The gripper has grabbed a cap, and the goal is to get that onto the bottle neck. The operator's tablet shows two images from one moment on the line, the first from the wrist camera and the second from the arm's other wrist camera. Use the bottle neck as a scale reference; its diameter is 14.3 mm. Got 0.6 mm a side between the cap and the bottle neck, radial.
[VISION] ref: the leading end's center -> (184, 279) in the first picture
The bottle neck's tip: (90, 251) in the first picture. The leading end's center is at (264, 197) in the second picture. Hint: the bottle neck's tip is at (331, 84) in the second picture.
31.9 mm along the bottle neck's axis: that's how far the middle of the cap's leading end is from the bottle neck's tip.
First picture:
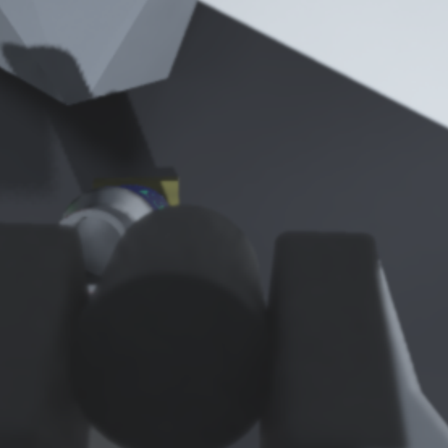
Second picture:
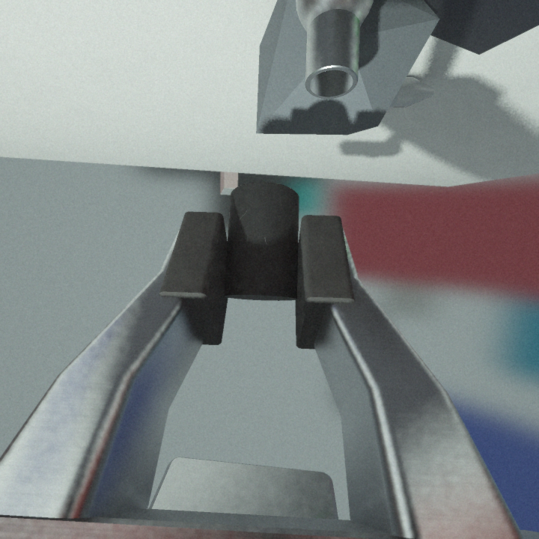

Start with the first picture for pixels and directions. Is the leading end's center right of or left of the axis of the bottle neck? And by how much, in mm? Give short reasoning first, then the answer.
Leading end at (184, 279), bottle neck at (90, 251)
Gap along the axis ≈ 31.9 mm
Pushed straight on, it lands at (191, 255)
Its miss has a component of 100.2 px right
Scale that way ≈ 5.83 px/mm
Offset = 100.2 / 5.83 = 17.2 mm
Answer: Right, 17.2 mm

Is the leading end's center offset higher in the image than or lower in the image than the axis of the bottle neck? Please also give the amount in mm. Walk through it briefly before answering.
Leading end at (184, 279), bottle neck at (90, 251)
Gap along the axis ≈ 31.9 mm
Pushed straight on, it lands at (191, 255)
Its miss has a component of 3.4 px down in the image
Scale that way ≈ 5.89 px/mm
Offset = 3.4 / 5.89 = 0.6 mm
Answer: Lower, 0.6 mm

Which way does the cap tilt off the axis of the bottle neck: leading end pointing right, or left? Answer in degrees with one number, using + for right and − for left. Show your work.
Leading end at (184, 279)
20 mm back along its center line: (175, 338)
If it were straight, that would be at (177, 304)
The difference has a component of 1.9 px left
At about 9.8 px/mm, that's 1.9 / 9.8 = 0.2 mm
Its back end leans asin(0.2 / 20) = 1° that way, so its leading end points right
Answer: 1

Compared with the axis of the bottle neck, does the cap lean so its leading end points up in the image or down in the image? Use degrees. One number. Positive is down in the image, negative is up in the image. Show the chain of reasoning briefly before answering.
Leading end at (184, 279)
20 mm back along its center line: (175, 338)
If it were straight, that would be at (177, 304)
The difference has a component of 34.6 px down in the image
At about 9.66 px/mm, that's 34.6 / 9.66 = 3.6 mm
Its back end leans asin(3.6 / 20) = 10° that way, so its leading end points up in the image
Answer: -10
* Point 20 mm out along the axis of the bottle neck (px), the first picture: (68, 264)
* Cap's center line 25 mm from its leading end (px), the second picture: (261, 286)
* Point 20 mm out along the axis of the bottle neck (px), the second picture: (328, 156)
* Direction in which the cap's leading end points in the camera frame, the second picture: [0.04, -0.99, 0.17]
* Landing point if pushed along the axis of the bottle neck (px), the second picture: (269, 82)
